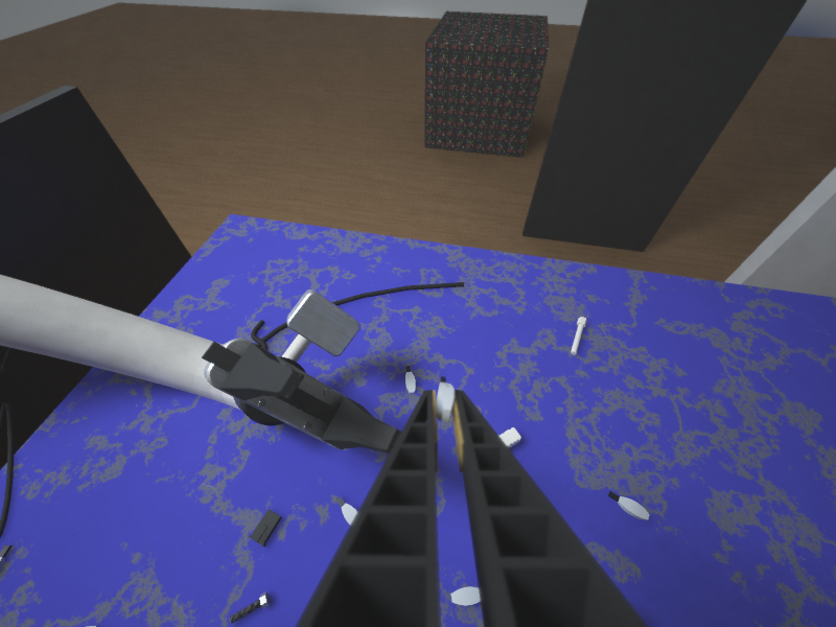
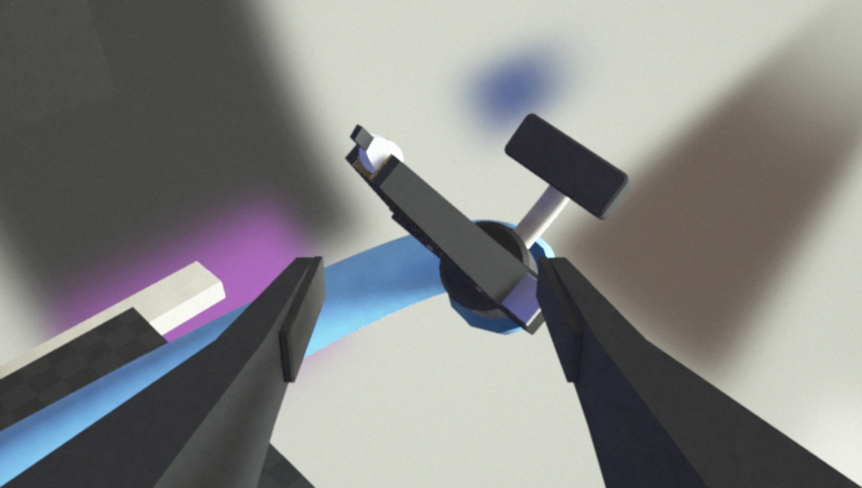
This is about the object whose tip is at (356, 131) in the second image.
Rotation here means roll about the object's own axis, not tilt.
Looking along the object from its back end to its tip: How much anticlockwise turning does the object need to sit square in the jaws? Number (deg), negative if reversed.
10

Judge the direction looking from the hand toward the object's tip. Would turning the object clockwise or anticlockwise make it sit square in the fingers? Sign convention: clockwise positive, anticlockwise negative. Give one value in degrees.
-10
